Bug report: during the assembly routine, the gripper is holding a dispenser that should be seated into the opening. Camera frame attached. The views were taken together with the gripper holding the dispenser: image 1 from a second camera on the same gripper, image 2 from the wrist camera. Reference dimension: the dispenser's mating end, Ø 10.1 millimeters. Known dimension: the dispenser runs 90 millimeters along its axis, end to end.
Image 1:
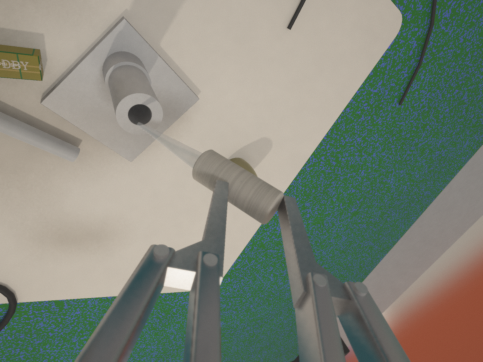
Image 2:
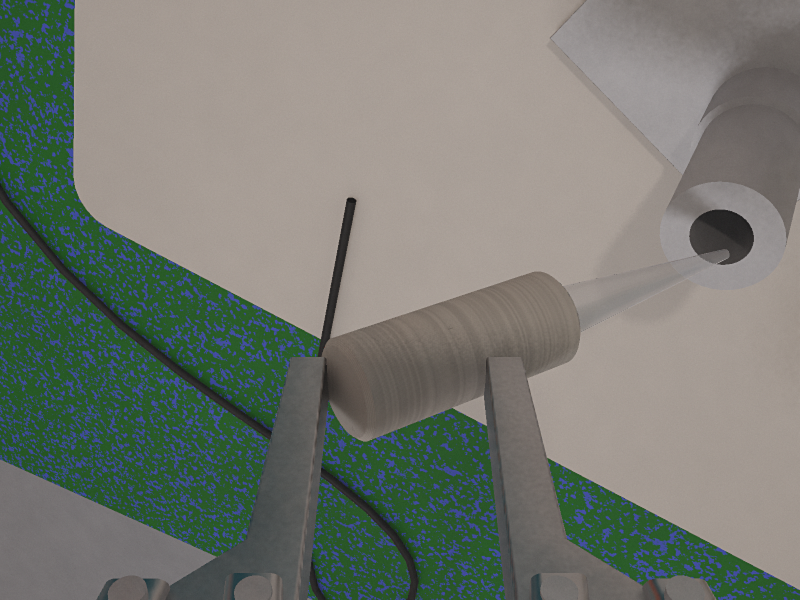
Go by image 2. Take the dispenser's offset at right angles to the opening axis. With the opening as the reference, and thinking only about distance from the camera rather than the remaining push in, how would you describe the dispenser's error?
Closer to the camera than the target
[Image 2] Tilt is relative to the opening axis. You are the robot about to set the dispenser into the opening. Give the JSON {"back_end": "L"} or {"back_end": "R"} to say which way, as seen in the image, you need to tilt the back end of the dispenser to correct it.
{"back_end": "R"}
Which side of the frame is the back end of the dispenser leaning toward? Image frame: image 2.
Left
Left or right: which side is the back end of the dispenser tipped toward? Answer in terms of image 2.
Left
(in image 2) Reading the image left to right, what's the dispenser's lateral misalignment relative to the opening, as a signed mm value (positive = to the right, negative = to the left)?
+2 mm
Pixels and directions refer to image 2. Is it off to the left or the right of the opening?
right
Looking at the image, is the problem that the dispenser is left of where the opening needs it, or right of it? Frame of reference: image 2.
It's right of it.
